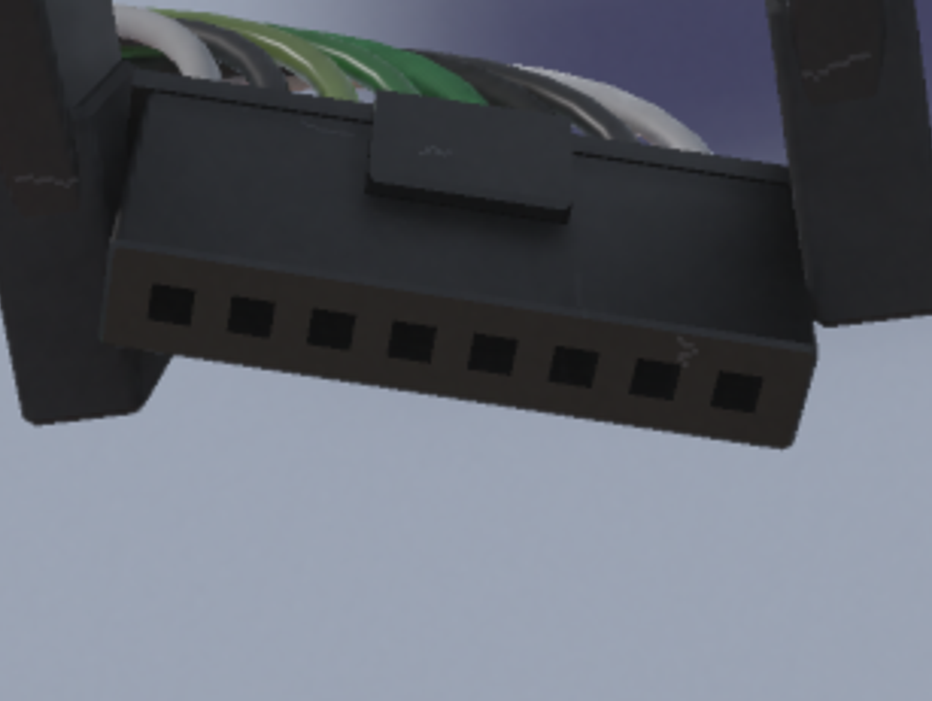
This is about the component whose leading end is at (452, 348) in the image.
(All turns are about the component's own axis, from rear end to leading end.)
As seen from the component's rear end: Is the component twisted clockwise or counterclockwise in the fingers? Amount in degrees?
19.2° counterclockwise
